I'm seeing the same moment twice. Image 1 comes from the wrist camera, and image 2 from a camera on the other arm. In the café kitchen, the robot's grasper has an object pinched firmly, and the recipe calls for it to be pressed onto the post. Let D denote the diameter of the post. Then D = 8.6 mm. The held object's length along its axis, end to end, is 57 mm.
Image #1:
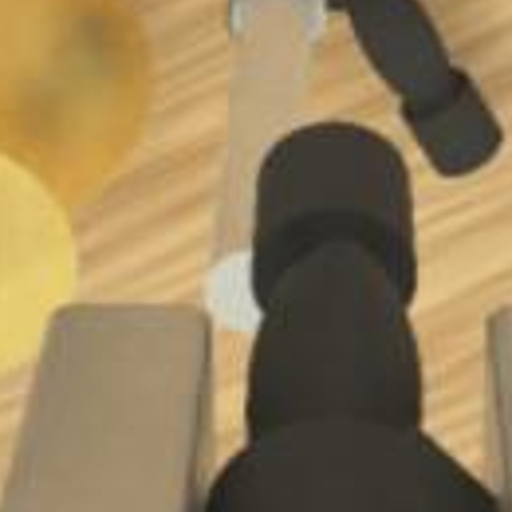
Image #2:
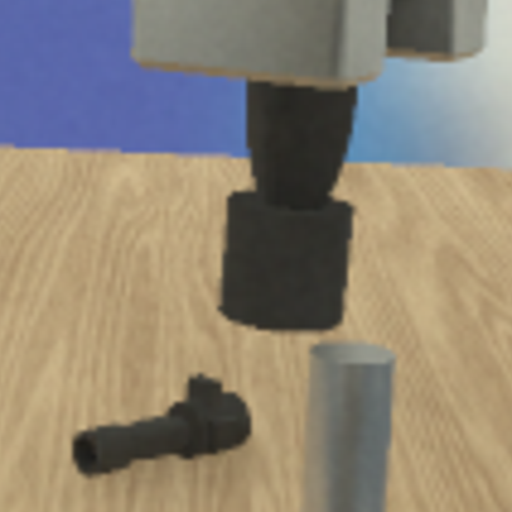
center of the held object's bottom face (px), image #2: (280, 316)
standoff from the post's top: 0.4 mm
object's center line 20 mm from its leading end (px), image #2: (297, 133)
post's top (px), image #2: (352, 352)
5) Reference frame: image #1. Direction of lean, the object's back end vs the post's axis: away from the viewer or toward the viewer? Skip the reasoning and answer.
away
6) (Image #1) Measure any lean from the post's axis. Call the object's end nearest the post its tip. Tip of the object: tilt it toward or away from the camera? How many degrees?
Away, 2°
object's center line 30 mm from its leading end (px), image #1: (334, 442)
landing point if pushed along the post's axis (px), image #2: (280, 320)
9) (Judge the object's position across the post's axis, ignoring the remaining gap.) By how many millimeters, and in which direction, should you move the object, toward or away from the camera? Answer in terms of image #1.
11.6 mm away from the camera
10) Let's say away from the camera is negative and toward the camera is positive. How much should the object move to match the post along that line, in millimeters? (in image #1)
-11.6 mm
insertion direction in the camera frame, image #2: [-0.04, 0.99, 0.13]
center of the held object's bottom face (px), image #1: (333, 184)
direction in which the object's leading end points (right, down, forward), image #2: [-0.08, 0.99, 0.14]
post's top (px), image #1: (252, 292)
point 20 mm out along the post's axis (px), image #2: (364, 157)
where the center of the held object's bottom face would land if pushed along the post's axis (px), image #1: (333, 182)
